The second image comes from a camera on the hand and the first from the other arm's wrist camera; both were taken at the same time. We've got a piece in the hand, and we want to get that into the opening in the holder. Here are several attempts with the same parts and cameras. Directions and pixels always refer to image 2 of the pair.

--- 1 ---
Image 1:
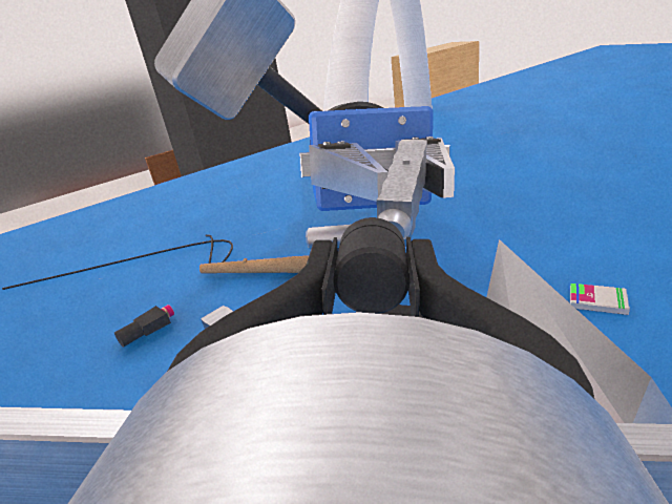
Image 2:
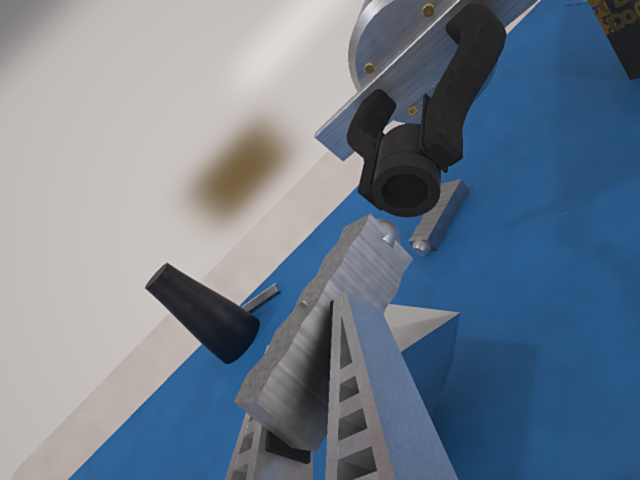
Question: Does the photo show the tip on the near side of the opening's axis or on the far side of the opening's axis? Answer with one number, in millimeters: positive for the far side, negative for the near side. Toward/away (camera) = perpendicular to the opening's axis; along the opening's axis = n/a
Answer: 4.6
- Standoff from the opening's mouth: 12.6 mm

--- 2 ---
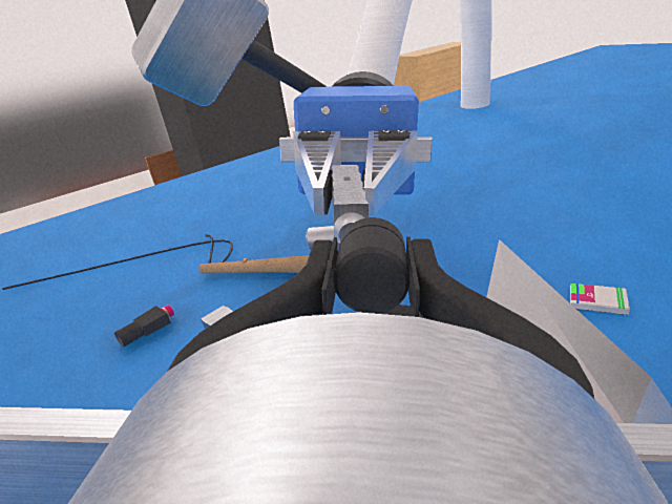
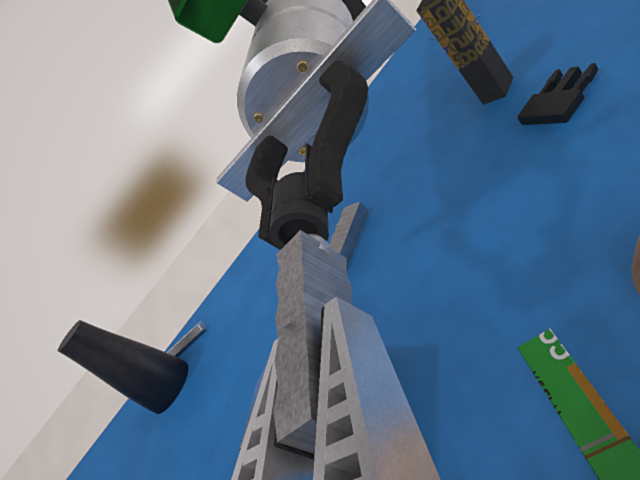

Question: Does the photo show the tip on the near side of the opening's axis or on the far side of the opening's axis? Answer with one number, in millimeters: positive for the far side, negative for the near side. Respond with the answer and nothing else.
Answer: -5.6
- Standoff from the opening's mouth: 10.4 mm

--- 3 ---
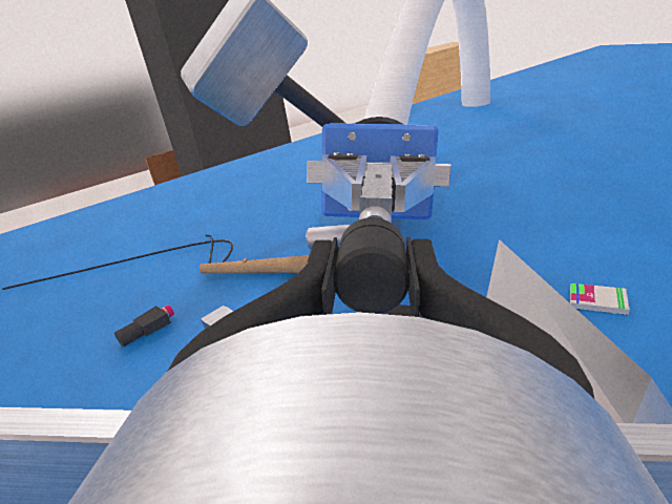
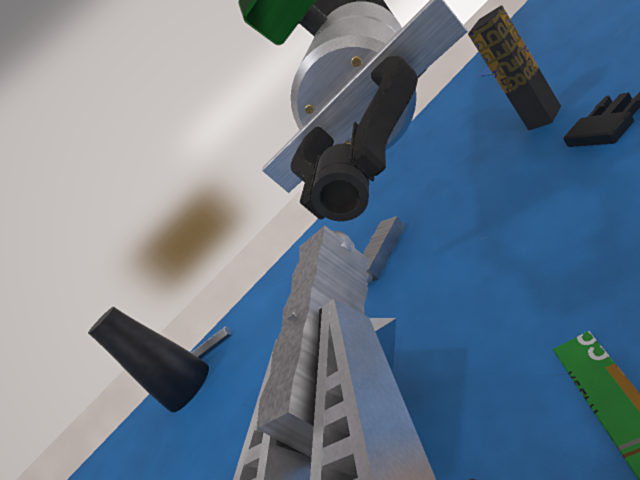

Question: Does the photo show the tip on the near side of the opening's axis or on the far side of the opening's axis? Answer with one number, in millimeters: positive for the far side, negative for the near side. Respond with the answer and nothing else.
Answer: 1.5
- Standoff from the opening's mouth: 23.3 mm

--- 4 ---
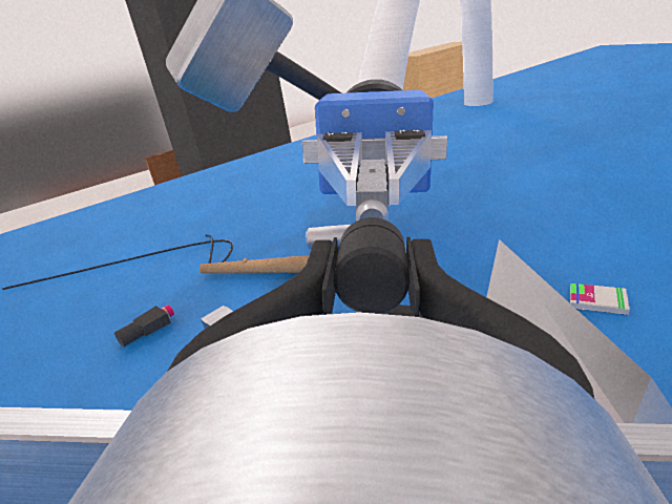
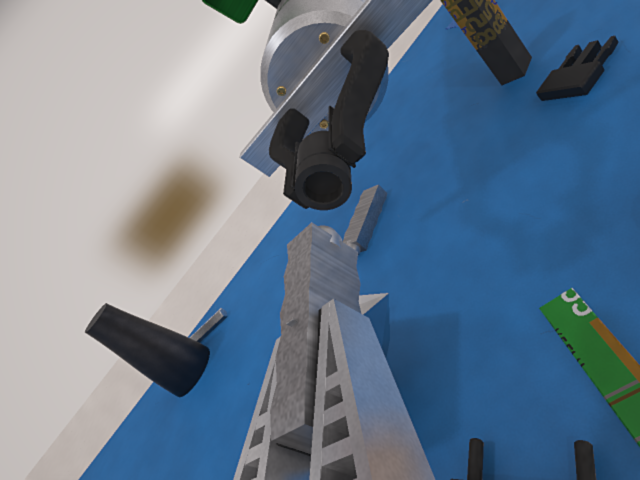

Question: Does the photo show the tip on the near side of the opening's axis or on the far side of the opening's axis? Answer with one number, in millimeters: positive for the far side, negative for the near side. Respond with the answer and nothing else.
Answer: -0.4
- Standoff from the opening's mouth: 25.6 mm
